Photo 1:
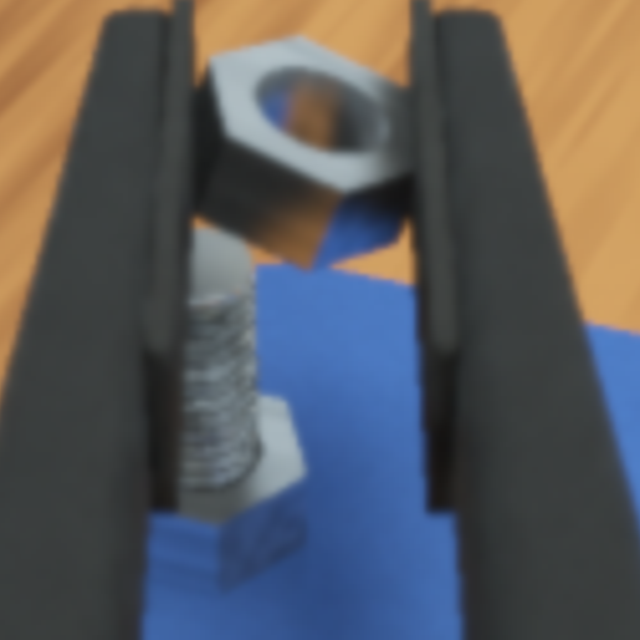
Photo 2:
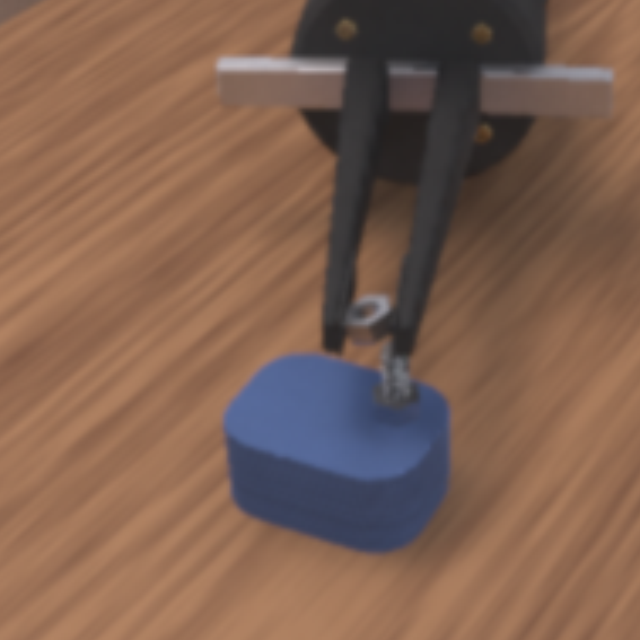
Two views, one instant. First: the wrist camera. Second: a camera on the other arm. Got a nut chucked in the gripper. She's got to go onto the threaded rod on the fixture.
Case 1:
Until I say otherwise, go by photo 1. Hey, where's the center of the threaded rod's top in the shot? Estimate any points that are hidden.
(193, 263)
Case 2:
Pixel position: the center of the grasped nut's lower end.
(285, 196)
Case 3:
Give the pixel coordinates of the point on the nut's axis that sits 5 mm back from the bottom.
(320, 112)
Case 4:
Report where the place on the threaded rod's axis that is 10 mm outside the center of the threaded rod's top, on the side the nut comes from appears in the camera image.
(187, 85)
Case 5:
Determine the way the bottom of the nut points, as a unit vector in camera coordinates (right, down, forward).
[-0.31, 0.76, 0.57]
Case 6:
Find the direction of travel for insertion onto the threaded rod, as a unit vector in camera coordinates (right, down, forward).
[0.00, 0.81, 0.59]
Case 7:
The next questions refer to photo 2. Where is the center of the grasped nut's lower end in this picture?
(374, 331)
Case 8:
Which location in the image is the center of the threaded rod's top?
(395, 348)
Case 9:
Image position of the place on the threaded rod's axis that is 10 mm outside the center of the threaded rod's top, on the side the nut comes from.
(394, 308)
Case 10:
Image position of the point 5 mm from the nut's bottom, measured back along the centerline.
(365, 311)
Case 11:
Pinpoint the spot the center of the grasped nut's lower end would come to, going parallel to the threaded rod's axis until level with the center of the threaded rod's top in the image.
(374, 346)
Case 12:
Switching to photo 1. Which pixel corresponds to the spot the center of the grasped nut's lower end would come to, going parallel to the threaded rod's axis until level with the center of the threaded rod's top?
(285, 265)
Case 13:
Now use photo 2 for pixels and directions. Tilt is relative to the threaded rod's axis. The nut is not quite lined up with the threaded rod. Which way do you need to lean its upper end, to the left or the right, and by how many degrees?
To the right, 18°
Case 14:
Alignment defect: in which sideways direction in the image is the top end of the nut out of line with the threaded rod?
Left
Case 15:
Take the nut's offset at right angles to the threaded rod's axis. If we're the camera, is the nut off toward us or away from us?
away from us
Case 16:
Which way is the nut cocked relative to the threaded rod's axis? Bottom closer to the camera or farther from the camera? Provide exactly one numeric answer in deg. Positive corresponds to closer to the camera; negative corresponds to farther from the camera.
3
